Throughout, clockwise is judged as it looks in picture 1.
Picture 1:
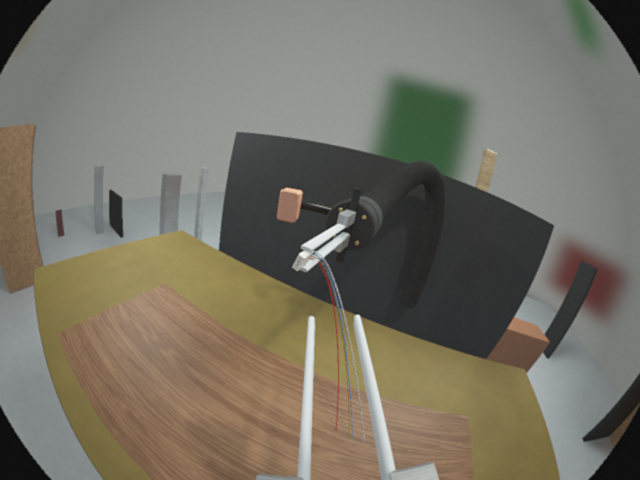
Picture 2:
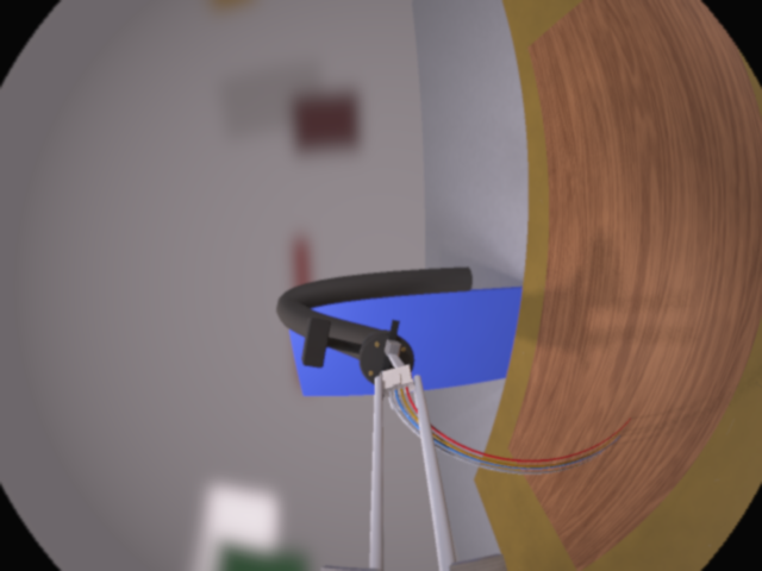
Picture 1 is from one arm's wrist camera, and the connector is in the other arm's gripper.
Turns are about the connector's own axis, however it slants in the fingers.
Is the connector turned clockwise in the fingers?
Yes
